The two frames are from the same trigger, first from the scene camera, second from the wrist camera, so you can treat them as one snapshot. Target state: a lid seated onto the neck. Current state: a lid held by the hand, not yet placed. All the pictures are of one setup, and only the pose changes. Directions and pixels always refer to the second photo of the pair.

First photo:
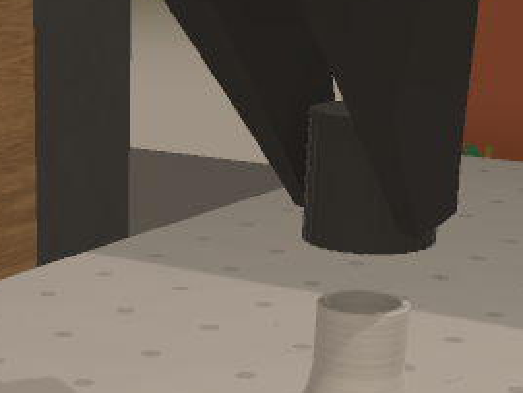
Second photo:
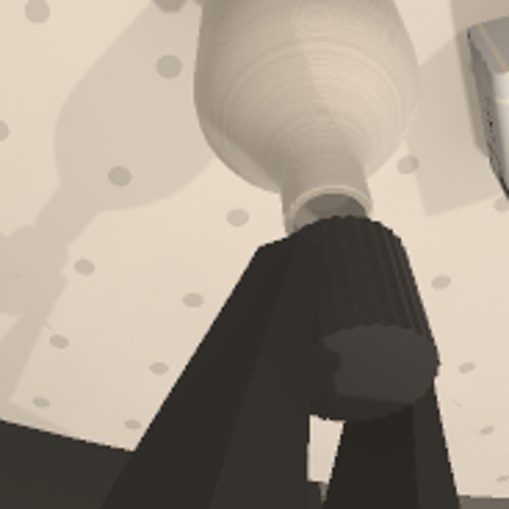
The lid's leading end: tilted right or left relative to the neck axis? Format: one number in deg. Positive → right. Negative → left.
0
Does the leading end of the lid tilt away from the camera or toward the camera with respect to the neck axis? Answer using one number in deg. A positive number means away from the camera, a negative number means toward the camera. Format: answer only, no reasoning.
0

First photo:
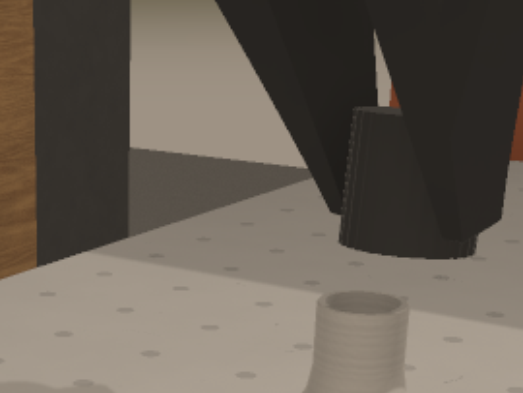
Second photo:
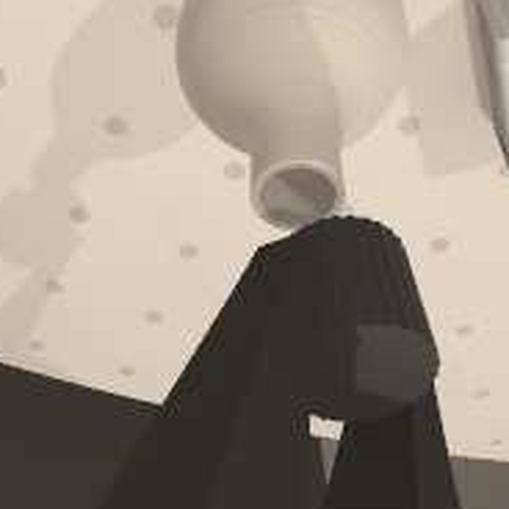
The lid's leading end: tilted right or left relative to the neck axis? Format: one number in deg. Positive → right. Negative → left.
-3
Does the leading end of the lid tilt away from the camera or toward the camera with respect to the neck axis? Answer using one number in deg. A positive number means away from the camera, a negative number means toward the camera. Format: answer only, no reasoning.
4
